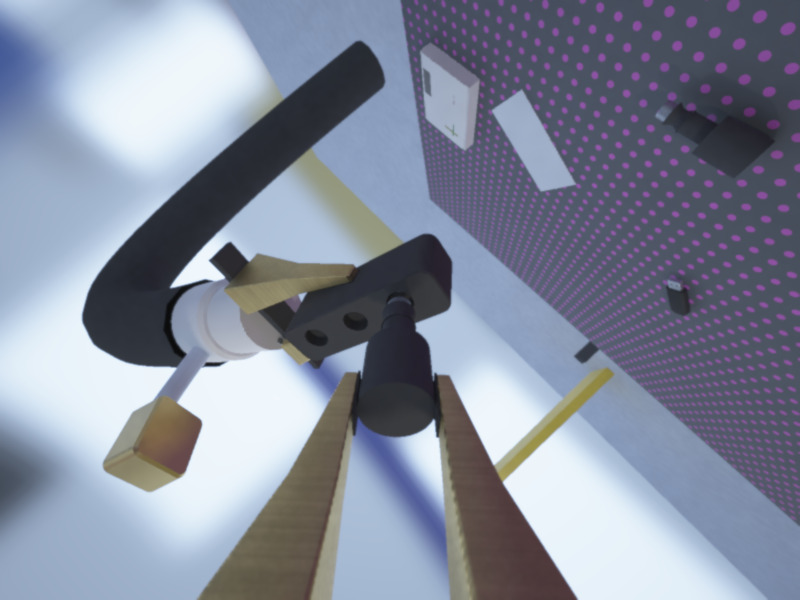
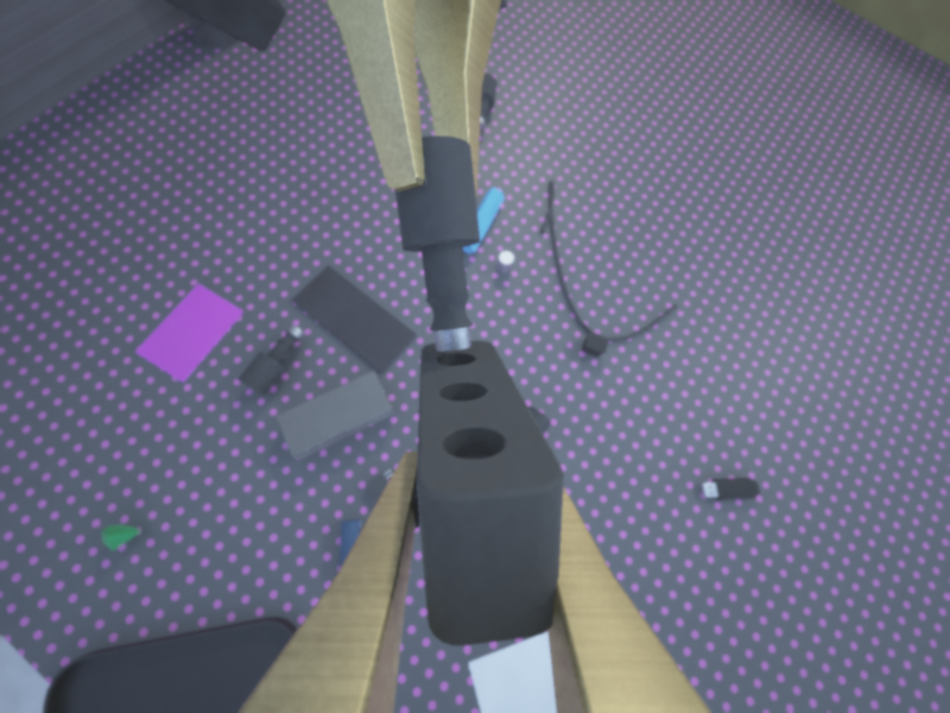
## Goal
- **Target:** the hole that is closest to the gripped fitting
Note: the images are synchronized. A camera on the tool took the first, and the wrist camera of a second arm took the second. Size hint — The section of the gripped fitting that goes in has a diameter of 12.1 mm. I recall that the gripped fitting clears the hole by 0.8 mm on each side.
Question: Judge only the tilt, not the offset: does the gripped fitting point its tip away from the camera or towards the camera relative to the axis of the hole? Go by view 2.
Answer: Towards
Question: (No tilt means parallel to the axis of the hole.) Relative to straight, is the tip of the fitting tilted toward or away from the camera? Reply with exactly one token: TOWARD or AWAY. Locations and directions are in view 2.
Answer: TOWARD
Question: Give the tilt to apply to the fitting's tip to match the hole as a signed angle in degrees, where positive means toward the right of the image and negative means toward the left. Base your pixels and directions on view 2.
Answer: -4.3°
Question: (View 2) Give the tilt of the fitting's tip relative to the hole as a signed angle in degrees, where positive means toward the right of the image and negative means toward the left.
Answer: +4.3°
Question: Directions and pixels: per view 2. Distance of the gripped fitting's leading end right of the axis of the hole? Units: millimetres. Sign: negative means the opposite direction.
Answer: -1
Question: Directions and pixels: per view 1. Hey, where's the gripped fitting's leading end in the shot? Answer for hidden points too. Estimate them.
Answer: [399, 306]
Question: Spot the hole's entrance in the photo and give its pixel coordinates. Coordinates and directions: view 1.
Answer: [400, 302]
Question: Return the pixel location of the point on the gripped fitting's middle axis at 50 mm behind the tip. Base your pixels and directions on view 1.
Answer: [397, 378]
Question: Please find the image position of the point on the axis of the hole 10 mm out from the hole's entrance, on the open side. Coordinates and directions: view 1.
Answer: [397, 316]
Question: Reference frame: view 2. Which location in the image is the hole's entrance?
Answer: [455, 359]
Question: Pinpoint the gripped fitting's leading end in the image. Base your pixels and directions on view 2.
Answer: [453, 348]
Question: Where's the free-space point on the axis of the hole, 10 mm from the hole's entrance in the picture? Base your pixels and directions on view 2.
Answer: [454, 331]
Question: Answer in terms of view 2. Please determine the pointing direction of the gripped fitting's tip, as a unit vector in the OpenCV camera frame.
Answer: [0.11, 0.98, 0.14]
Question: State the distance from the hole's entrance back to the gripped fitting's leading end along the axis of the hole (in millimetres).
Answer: 4 mm
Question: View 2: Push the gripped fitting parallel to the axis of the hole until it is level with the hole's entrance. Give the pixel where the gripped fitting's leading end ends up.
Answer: [454, 358]
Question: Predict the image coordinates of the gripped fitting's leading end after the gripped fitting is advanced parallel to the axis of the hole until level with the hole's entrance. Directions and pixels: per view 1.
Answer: [400, 301]
